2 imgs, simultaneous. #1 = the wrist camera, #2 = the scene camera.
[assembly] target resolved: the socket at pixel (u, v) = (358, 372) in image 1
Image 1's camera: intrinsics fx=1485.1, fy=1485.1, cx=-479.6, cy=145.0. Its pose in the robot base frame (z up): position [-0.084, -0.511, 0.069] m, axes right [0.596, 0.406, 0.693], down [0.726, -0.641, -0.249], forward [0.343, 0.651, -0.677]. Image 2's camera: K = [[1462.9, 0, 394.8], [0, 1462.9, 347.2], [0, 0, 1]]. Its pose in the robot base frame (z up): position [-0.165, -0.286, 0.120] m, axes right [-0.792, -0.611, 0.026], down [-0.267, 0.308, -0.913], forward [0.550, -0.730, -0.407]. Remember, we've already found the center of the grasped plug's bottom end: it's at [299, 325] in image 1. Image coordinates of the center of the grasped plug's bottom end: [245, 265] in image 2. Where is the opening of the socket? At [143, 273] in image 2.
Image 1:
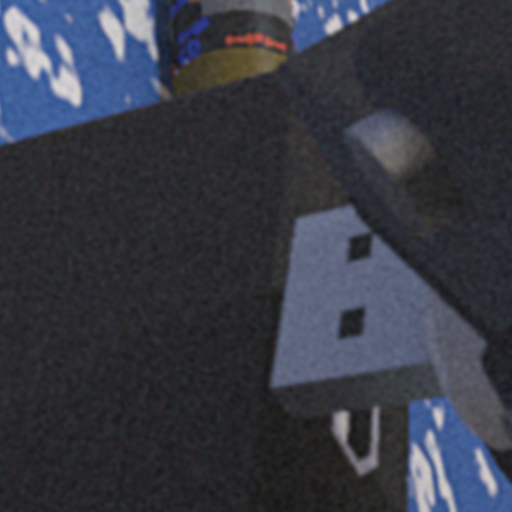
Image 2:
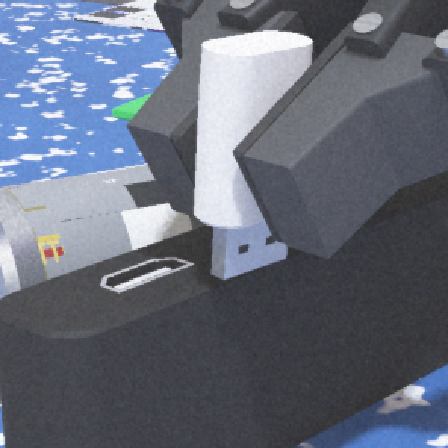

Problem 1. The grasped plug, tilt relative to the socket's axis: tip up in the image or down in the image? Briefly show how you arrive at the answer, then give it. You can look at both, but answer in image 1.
Tip at [299, 325]
10 mm back along its center line: [484, 290]
If it were straight, that would be at [489, 295]
The difference has a component of 5.3 px up in the image
At about 18.72 px/mm, that's 5.3 / 18.72 = 0.3 mm
Its back end leans asin(0.3 / 10) = 2° that way, so its tip points down in the image
So: down
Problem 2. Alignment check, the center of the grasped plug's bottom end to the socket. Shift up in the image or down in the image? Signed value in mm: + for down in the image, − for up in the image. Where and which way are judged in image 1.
3.4
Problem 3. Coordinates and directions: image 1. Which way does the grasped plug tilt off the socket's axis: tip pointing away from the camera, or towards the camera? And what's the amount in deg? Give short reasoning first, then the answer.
If it were straight, the grasped plug would be seen about 72° from end-on
It's seen about 68° from end-on
Its back end leans 72 - 68 = 4° towards the camera, so its tip points away from the camera
So: away, 4 deg
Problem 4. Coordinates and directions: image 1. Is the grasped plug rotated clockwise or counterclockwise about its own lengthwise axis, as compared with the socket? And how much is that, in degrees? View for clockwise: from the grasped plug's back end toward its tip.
clockwise, 1 deg
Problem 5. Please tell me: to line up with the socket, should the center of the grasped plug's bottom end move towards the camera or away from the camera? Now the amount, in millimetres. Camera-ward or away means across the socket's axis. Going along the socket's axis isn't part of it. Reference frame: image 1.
away, 15.8 mm
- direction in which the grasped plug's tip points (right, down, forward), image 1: [-0.64, 0.28, 0.72]
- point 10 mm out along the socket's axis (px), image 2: [140, 212]
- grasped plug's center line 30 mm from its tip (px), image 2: [256, 76]
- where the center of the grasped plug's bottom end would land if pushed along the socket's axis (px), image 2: [245, 278]
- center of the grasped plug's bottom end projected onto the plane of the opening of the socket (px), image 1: [262, 331]
